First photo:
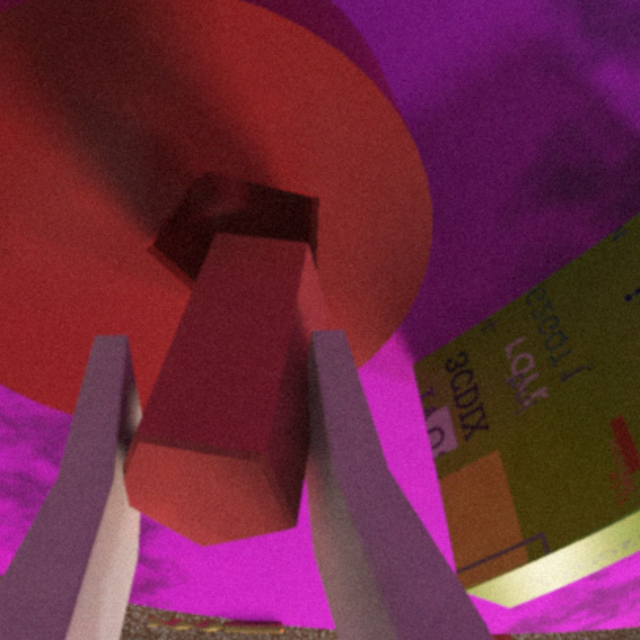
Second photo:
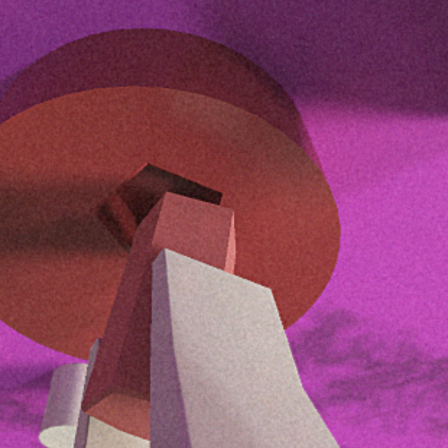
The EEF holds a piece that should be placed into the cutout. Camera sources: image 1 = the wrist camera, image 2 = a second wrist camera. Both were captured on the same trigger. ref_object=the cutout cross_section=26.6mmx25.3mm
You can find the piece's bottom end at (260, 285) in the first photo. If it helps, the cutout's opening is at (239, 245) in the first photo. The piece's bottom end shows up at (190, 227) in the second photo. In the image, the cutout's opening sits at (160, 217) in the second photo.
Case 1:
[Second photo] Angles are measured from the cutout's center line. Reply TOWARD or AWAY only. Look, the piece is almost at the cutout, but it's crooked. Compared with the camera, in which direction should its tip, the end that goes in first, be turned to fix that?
AWAY
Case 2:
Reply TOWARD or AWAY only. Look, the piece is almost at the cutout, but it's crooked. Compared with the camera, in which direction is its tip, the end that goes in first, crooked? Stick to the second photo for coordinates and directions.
TOWARD
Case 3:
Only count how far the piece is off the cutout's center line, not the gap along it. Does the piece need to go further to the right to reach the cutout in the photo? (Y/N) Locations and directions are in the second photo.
N
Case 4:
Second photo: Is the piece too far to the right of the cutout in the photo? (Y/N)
Y
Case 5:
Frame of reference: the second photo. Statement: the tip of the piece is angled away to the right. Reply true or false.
true
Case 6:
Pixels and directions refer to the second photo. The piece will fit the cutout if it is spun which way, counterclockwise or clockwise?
clockwise
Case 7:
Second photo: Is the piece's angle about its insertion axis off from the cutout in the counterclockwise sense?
Yes.
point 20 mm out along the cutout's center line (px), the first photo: (240, 338)
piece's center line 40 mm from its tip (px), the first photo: (203, 487)
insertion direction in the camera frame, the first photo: [0.01, -0.64, 0.77]
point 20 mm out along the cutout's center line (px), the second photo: (157, 286)
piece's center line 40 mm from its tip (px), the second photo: (150, 410)
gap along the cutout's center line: 3.2 mm
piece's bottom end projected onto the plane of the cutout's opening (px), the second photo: (190, 217)
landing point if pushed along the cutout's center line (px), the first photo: (259, 272)
